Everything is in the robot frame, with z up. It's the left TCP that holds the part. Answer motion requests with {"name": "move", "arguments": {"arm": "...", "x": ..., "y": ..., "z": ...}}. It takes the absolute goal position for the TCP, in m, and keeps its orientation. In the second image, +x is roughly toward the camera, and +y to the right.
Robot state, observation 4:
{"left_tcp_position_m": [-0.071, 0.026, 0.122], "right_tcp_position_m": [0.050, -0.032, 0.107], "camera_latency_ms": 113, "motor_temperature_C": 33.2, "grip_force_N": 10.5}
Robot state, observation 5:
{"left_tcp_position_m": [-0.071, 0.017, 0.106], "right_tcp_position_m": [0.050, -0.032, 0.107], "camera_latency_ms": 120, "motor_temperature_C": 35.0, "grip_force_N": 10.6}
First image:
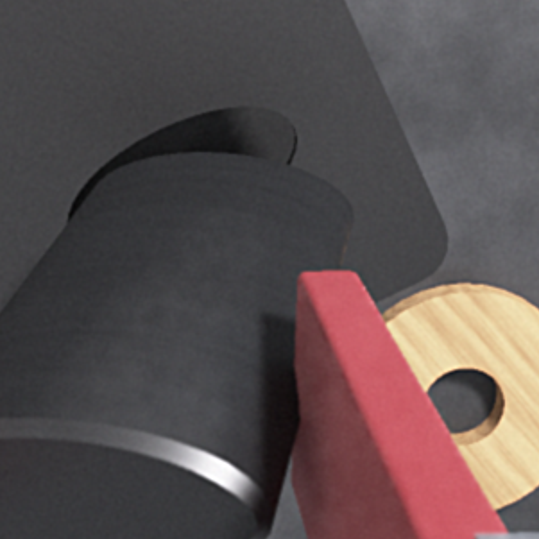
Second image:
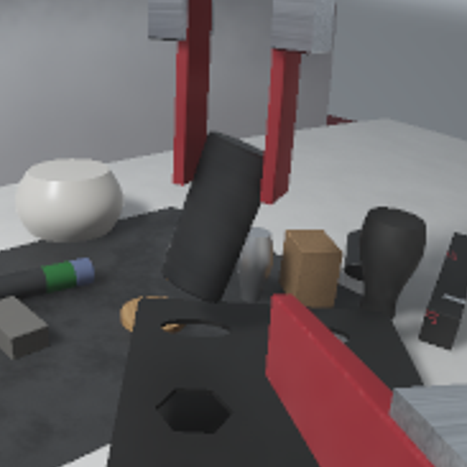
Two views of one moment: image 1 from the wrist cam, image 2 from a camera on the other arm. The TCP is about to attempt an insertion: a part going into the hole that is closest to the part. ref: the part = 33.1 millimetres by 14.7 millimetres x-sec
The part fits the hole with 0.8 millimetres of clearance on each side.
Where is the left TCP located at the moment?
[-0.071, 0.017, 0.106]

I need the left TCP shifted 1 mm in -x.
{"name": "move", "arguments": {"arm": "left", "x": -0.072, "y": 0.017, "z": 0.106}}

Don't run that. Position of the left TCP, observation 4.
[-0.071, 0.026, 0.122]

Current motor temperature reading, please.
35.0 C
